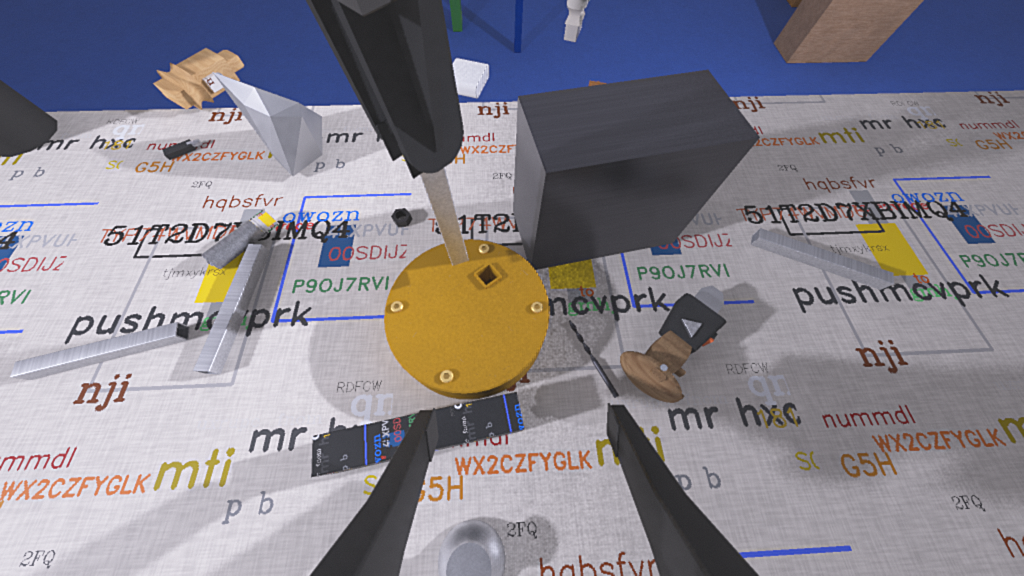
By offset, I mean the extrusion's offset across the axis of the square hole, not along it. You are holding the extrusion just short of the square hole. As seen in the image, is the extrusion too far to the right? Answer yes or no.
No
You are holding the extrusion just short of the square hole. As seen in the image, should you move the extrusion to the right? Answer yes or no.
Yes
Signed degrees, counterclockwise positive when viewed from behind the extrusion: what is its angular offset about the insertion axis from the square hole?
-18
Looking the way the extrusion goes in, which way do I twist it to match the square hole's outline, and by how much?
Counterclockwise, 18°
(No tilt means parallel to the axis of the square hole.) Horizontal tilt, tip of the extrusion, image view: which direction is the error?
Right
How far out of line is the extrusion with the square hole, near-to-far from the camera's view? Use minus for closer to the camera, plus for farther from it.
+6.7 mm
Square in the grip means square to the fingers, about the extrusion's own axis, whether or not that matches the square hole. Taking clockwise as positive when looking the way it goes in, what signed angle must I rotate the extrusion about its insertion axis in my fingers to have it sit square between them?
-23°
